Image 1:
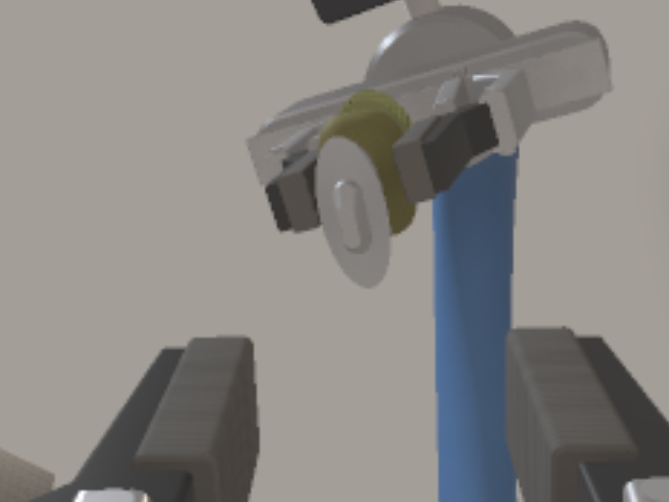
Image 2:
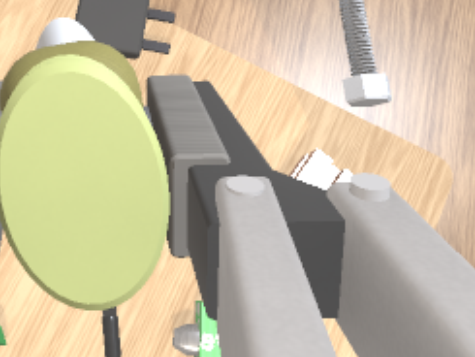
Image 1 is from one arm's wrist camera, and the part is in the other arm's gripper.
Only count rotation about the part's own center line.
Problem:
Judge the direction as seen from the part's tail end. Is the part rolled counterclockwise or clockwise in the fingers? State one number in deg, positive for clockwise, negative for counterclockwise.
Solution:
-8
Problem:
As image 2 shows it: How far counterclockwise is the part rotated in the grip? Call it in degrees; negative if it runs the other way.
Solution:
+8
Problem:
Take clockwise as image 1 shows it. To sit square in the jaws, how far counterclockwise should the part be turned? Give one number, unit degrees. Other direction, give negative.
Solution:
+8
